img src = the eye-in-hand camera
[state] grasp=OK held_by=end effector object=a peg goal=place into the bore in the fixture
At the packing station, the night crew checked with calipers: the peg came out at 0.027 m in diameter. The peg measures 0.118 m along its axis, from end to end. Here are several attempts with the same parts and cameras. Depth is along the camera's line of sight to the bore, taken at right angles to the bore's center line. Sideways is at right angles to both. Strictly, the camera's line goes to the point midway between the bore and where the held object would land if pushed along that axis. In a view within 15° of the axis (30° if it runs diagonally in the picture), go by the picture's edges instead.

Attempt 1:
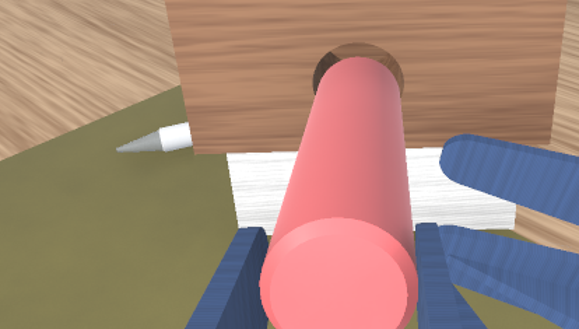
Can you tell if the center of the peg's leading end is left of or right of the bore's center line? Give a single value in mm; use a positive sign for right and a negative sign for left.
+0.3
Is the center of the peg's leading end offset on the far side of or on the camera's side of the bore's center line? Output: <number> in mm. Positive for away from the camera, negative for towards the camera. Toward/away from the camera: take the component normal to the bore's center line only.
+2.2
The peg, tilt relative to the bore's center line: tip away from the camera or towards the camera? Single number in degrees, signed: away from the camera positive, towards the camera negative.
+13
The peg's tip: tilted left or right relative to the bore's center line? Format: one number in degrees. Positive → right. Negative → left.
+1
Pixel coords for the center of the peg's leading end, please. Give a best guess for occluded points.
[358, 95]
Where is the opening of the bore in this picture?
[358, 84]
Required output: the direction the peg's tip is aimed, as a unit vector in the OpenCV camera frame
[0.00, -0.31, 0.95]

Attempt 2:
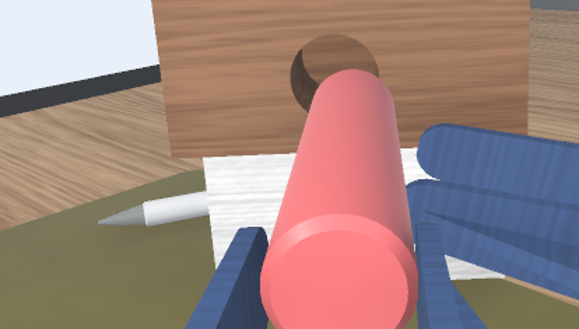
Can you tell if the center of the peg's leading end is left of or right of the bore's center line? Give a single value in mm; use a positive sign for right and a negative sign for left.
+6.3
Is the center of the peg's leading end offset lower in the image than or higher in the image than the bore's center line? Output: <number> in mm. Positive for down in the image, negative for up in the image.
+7.9
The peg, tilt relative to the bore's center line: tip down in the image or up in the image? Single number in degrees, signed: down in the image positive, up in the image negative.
0
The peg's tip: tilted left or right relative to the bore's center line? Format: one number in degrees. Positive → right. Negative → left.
0
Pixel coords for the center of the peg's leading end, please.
[353, 108]
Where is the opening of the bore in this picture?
[334, 78]
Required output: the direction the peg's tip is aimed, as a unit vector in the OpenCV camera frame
[-0.02, -0.27, 0.96]

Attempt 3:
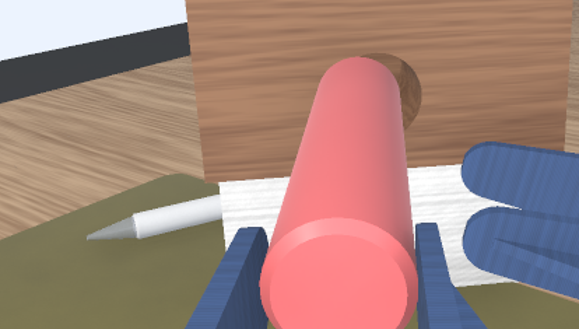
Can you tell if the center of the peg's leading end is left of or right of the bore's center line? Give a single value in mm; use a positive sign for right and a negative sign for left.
-5.3
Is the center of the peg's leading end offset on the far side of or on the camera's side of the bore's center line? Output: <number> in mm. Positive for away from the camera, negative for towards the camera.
-3.4
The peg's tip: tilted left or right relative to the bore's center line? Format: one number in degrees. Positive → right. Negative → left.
+7
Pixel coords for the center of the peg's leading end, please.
[358, 95]
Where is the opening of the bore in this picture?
[376, 97]
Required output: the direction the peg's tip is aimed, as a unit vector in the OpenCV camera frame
[0.00, -0.31, 0.95]

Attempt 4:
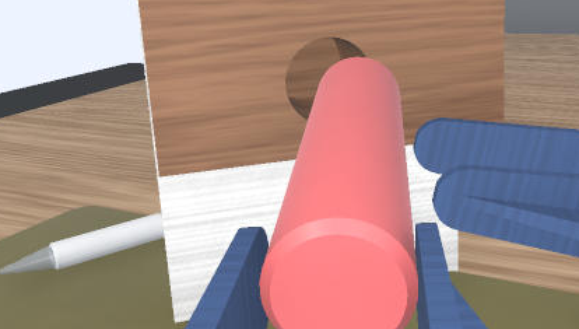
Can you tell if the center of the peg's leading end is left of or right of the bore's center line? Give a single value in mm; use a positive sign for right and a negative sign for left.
+6.8
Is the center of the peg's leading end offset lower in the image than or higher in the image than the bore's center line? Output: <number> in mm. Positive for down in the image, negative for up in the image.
+2.9
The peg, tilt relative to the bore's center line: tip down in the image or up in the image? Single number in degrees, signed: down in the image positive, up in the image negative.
-5
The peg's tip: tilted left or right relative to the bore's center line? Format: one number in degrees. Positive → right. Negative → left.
+18
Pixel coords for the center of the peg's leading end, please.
[358, 95]
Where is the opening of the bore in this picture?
[329, 81]
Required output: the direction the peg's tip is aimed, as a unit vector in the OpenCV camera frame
[0.00, -0.31, 0.95]

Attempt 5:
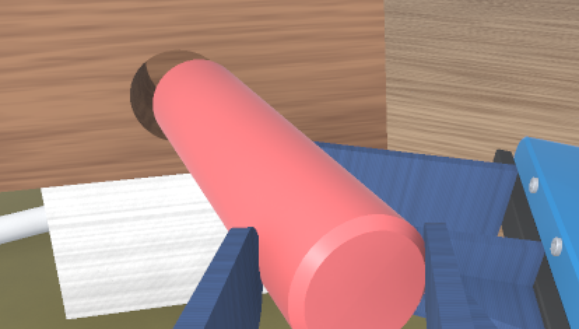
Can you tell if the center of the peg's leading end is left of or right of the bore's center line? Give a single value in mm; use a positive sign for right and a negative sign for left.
+4.9
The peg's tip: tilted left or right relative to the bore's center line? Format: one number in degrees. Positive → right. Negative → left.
-16
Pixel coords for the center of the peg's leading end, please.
[196, 100]
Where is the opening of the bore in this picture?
[180, 97]
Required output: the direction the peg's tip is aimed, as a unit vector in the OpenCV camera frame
[-0.47, -0.29, 0.84]

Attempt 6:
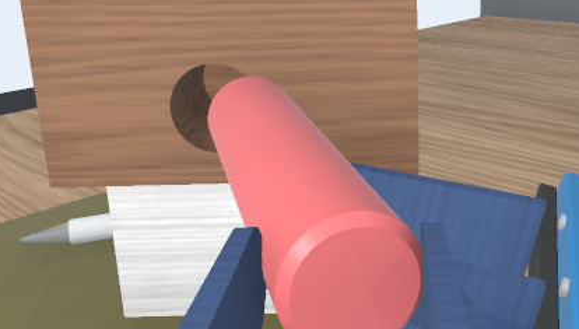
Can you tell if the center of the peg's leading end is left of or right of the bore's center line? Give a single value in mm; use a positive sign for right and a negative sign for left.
+11.7
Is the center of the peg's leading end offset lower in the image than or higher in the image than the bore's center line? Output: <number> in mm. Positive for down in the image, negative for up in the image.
+1.4
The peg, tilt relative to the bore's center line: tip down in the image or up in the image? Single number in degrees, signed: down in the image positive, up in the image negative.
0
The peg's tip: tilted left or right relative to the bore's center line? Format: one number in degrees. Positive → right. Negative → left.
-19
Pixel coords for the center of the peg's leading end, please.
[250, 116]
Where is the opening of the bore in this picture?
[216, 108]
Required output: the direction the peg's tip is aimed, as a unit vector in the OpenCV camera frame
[-0.32, -0.24, 0.91]

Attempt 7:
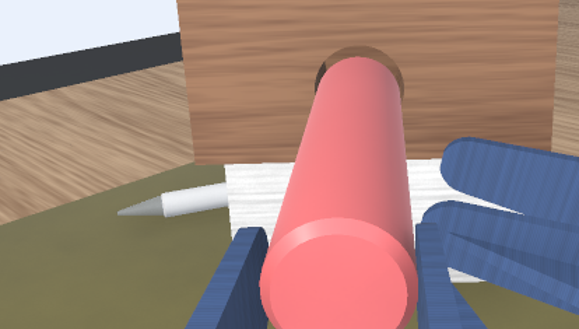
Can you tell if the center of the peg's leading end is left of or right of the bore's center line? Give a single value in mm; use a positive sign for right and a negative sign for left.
0.0
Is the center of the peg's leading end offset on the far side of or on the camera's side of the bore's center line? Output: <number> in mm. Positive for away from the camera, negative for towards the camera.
0.0
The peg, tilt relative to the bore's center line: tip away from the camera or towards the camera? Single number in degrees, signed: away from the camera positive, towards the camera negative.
0
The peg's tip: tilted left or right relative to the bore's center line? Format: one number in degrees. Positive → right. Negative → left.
0
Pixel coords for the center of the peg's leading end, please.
[358, 95]
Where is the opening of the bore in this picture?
[359, 89]
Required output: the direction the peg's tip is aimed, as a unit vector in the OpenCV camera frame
[0.00, -0.31, 0.95]

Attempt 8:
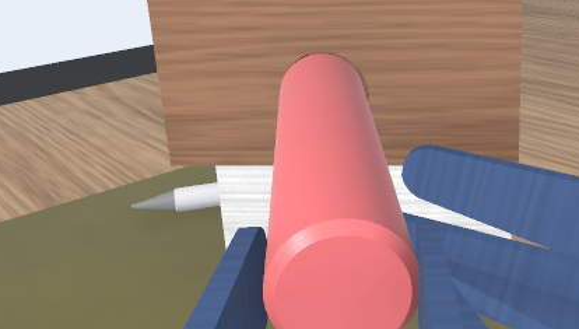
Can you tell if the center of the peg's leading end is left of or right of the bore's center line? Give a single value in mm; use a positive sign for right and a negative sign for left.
+1.0
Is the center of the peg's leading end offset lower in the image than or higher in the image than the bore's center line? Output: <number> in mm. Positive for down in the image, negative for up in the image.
-4.1
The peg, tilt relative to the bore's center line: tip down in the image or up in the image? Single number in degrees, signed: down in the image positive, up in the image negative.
0
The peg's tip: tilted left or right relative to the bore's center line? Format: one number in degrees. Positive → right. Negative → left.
-12
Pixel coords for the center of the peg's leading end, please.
[321, 92]
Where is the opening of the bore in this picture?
[324, 95]
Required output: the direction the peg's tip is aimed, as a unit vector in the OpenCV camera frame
[-0.11, -0.32, 0.94]
